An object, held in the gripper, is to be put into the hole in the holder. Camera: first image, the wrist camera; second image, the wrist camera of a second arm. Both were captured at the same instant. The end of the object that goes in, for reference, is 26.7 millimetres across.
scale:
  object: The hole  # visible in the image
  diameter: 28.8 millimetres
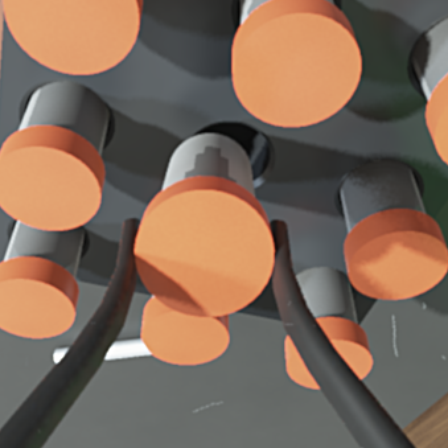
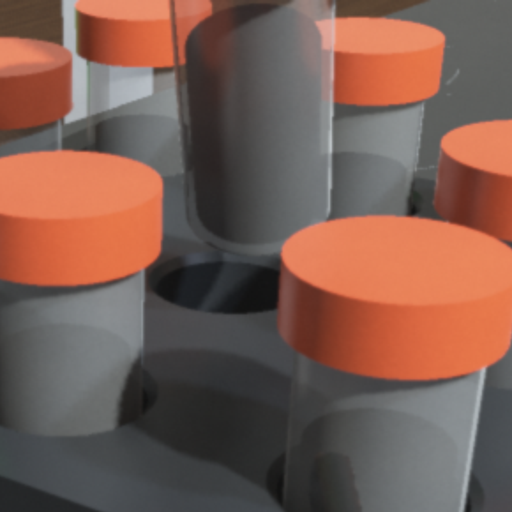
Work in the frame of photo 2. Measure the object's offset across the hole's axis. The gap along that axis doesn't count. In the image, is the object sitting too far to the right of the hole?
Yes
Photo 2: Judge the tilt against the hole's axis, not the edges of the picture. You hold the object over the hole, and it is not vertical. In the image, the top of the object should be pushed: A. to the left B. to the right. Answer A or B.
B
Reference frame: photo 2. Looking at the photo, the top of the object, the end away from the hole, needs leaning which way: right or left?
right
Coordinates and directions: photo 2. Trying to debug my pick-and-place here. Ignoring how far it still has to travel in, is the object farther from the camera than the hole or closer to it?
Closer
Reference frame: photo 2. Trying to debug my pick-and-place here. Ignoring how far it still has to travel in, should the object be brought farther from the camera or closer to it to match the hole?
Farther
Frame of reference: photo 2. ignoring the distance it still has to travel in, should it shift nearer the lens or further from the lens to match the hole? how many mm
further from the lens, 9 mm
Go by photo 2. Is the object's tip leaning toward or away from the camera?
It's leaning away from the camera.
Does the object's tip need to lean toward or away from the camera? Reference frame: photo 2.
It needs to lean toward the camera.
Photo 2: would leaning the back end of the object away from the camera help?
yes
